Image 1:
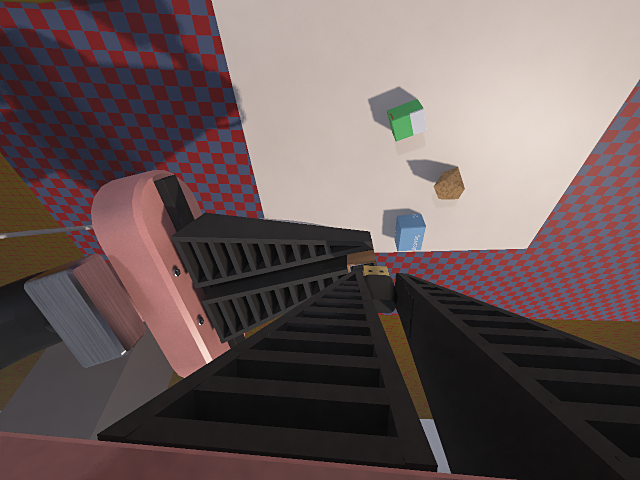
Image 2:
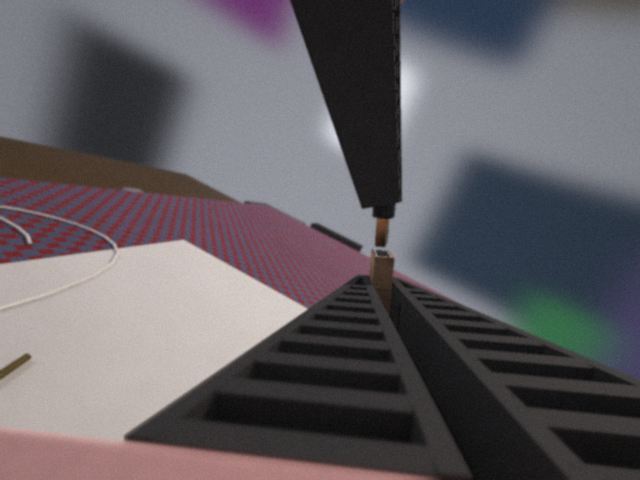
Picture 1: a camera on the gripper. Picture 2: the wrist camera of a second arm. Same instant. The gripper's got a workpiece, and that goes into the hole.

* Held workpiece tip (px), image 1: (374, 269)
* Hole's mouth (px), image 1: (362, 268)
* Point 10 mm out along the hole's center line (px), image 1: (363, 279)
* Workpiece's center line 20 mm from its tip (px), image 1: (378, 291)
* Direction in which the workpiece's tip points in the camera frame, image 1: [0.08, -0.40, 0.91]
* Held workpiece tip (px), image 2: (381, 244)
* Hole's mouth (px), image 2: (382, 253)
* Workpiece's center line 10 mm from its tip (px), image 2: (383, 221)
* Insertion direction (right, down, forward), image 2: [-0.05, 0.98, 0.17]
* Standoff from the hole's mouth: 0.0024 m
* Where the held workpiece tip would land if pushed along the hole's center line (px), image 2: (380, 250)
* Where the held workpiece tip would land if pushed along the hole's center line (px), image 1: (374, 267)

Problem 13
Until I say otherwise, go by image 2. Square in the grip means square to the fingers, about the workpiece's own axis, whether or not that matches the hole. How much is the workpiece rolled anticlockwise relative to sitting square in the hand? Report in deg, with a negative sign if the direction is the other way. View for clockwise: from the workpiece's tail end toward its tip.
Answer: 0

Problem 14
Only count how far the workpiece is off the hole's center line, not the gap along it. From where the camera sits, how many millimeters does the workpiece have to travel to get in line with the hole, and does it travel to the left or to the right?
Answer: 0.7 mm, to the right

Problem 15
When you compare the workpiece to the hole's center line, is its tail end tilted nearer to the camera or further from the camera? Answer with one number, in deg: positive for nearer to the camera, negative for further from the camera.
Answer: 0

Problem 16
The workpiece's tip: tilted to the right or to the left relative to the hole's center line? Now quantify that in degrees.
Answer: 0°

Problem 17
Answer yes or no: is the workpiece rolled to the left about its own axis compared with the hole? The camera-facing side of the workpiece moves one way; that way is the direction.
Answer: Yes

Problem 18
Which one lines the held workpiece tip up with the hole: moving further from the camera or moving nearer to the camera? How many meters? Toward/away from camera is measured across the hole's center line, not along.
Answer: 0.0060 m nearer

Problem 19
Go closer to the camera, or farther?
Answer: Closer.

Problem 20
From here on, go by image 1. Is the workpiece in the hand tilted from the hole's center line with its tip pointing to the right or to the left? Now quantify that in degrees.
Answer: 0°

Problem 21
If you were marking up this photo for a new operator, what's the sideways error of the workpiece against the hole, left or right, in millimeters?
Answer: Right, 6.0 mm

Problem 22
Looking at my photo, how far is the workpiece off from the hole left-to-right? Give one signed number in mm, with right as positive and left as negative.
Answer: +6.0 mm
